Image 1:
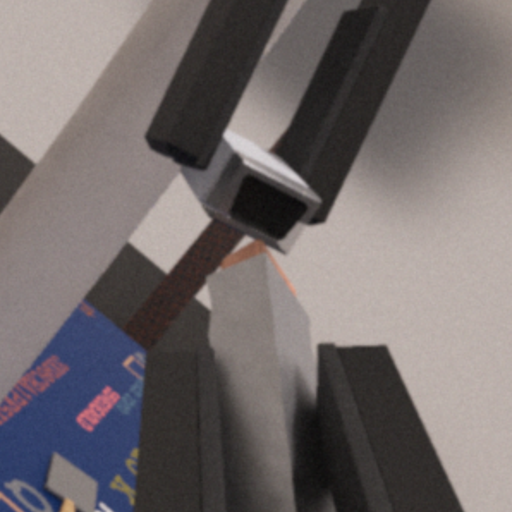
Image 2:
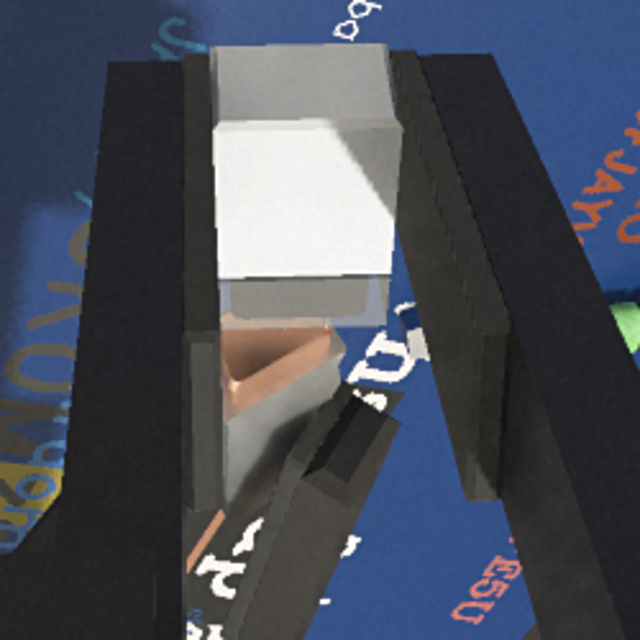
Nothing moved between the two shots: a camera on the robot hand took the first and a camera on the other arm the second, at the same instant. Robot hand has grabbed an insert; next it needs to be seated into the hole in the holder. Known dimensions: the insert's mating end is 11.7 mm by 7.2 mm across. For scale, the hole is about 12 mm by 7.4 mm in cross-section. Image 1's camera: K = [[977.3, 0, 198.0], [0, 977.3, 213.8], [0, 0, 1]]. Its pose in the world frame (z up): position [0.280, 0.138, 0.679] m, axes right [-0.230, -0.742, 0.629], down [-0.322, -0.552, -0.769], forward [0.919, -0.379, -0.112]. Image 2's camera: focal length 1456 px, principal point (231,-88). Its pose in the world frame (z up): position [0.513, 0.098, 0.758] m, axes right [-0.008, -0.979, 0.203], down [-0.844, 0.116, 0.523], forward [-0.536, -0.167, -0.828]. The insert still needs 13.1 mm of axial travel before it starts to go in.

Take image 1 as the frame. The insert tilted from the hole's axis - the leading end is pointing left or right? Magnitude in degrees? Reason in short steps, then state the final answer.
Leading end at (256,271)
30 mm back along its center line: (274,444)
If it were straight, that would be at (326,377)
The difference has a component of 43.5 px left
At about 8.39 px/mm, that's 43.5 / 8.39 = 5.2 mm
Its back end leans asin(5.2 / 30) = 10° that way, so its leading end points right
So: Right, 10 deg
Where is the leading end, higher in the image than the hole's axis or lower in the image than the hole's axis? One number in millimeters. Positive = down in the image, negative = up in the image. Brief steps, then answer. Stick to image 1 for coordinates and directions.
Leading end at (256,271), hole at (266,209)
Gap along the axis ≈ 13.1 mm
Pushed straight in, it lands at (233,237)
Its miss has a component of 24.7 px down in the image
Scale that way ≈ 6.1 px/mm
Offset = 24.7 / 6.1 = 4.0 mm
So: +4.0
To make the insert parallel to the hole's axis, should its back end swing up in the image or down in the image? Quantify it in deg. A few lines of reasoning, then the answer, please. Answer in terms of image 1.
Leading end at (256,271)
30 mm back along its center line: (274,444)
If it were straight, that would be at (326,377)
The difference has a component of 70.8 px down in the image
At about 7.52 px/mm, that's 70.8 / 7.52 = 9.4 mm
Its back end leans asin(9.4 / 30) = 18° that way, so its leading end points up in the image
So: Up, 18 deg
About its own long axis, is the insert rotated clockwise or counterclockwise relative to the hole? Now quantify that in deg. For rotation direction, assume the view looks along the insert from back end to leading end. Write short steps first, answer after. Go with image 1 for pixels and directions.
Across its leading end, its midline runs from (235,279) to (276,262)
Matched to the hole, that would run from (243,285) to (269,256)
So it's rolled about 29° clockwise
So: Clockwise, 29 deg
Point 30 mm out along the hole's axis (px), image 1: (332,292)
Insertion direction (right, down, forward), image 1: [-0.21, -0.35, 0.91]
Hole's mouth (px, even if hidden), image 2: (296,285)
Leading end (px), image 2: (265,328)
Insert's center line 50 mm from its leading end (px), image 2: (258,461)
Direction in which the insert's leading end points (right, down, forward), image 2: [0.00, -0.57, -0.82]
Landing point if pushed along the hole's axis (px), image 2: (267,235)
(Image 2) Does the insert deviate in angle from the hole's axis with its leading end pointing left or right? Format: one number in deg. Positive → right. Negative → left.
+1
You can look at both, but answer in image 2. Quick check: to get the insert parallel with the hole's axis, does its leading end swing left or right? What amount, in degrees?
Left, 1 deg
